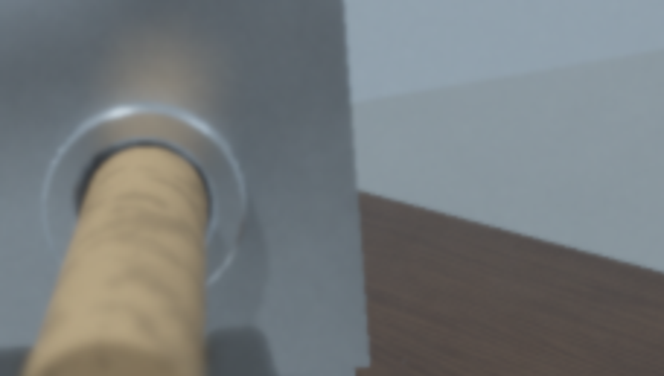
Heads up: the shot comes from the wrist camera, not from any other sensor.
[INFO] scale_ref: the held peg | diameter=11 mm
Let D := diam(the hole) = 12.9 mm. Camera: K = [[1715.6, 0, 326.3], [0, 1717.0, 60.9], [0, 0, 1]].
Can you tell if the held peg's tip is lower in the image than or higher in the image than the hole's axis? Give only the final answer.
Higher
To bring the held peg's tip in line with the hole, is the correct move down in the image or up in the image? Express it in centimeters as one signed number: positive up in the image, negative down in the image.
-0.1
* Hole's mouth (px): (144, 208)
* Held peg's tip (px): (146, 206)
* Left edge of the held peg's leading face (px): (86, 207)
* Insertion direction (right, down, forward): [-0.07, -0.13, 0.99]
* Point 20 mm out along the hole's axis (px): (135, 261)
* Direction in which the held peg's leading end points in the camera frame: [-0.07, -0.13, 0.99]
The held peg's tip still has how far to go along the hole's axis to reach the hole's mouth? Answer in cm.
Unclear from nearly end-on: about 0 to 0.9 cm. A look from the side would help.
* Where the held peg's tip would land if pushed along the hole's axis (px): (147, 201)
